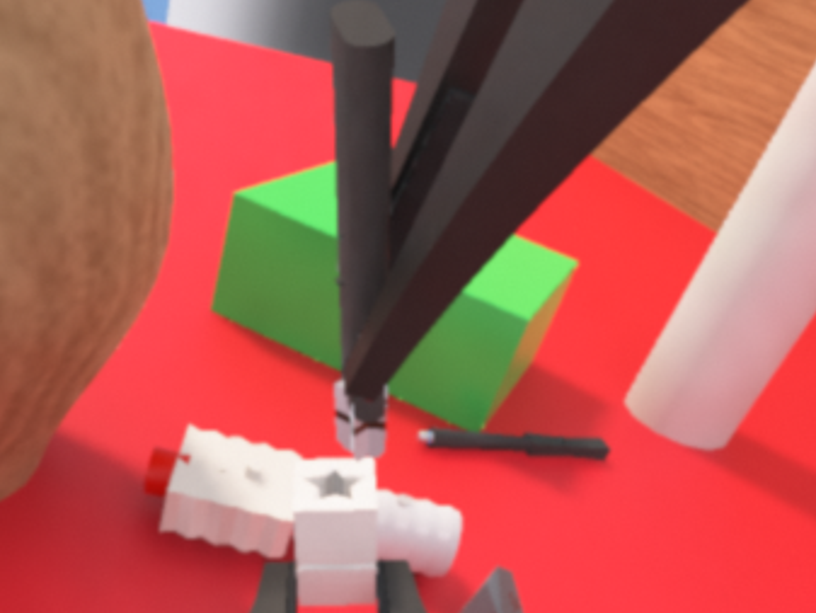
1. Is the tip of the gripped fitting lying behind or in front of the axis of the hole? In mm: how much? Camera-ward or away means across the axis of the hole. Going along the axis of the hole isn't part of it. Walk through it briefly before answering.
Leading end at [363, 449], hole at [334, 483]
Gap along the axis ≈ 10.4 mm
Pushed straight in, it lands at [363, 500]
Its miss has a component of 17.2 px toward the viewer
Scale that way ≈ 3.46 px/mm
Offset = 17.2 / 3.46 = 5.0 mm
=> 5.0 mm in front
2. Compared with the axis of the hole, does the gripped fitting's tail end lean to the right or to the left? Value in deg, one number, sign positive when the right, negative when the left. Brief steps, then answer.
Leading end at [363, 449]
50 mm back along its center line: [362, 155]
If it were straight, that would be at [366, 112]
The difference has a component of 5.8 px to the left
At about 8.4 px/mm, that's 5.8 / 8.4 = 0.7 mm
Its tail end leans asin(0.7 / 50) = 1° that way, so its leading end points to the right
=> -1
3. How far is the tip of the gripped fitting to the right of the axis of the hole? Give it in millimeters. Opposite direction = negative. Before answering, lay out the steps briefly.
Leading end at [363, 449], hole at [334, 483]
Gap along the axis ≈ 10.4 mm
Pushed straight in, it lands at [363, 500]
Its miss has a component of 28.6 px to the right
Scale that way ≈ 5.74 px/mm
Offset = 28.6 / 5.74 = 5.0 mm
=> +5.0
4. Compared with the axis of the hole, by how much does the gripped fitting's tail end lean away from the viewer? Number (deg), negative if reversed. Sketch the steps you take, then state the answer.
If it were straight, the gripped fitting would be seen about 56° from end-on
It's seen about 42° from end-on
Its tail end leans 56 - 42 = 14° toward the viewer, so its leading end points away from the viewer
=> -14
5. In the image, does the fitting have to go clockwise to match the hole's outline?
Yes.
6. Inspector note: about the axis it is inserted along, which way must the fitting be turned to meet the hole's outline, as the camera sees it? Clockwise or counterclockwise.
clockwise
